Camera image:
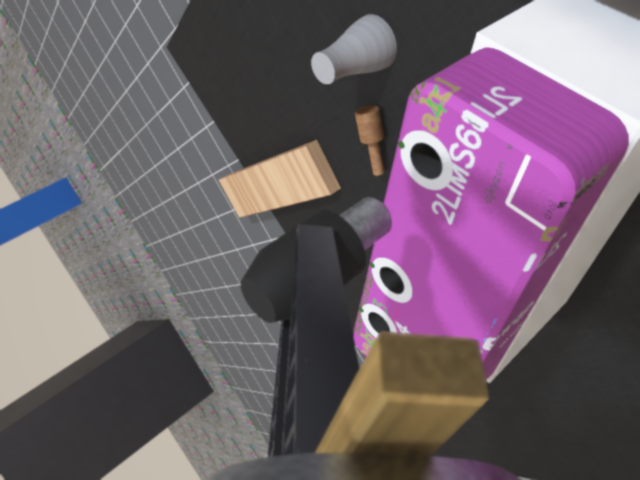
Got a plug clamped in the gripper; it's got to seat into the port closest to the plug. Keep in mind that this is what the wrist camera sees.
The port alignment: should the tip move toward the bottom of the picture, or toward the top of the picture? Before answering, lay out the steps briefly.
Tip at (380,212), port at (426,160)
Gap along the axis ≈ 19.4 mm
Pushed straight in, it lands at (431,176)
Its miss has a component of 15.6 px toward the bottom of the picture
Scale that way ≈ 4.06 px/mm
Offset = 15.6 / 4.06 = 3.8 mm
Final answer: up

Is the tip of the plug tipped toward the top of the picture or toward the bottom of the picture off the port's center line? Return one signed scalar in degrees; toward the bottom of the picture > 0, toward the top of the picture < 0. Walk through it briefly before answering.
Tip at (380,212)
30 mm back along its center line: (285,281)
If it were straight, that would be at (284,280)
The difference has a component of 0.5 px toward the bottom of the picture
At about 4.82 px/mm, that's 0.5 / 4.82 = 0.1 mm
Its back end leans asin(0.1 / 30) = 0° that way
Final answer: 0

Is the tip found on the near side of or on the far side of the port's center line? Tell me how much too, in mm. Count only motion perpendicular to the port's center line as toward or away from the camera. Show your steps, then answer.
Tip at (380,212), port at (426,160)
Gap along the axis ≈ 19.4 mm
Pushed straight in, it lands at (431,176)
Its miss has a component of 3.9 px to the far side
Scale that way ≈ 2.78 px/mm
Offset = 3.9 / 2.78 = 1.4 mm
Final answer: far side, 1.4 mm

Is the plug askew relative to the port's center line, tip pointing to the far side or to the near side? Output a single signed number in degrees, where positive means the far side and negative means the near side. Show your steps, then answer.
If it were straight, the plug would be seen about 54° from end-on
It's seen about 54° from end-on
Its back end leans 54 - 54 = 0°
Final answer: 0

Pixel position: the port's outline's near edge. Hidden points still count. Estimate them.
(437,152)

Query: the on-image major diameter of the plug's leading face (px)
29 px

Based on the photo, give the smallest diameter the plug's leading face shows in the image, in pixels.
17 px

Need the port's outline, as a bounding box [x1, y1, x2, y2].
[410, 142, 442, 179]

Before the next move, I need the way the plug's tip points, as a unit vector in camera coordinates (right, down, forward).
[0.71, -0.49, 0.51]
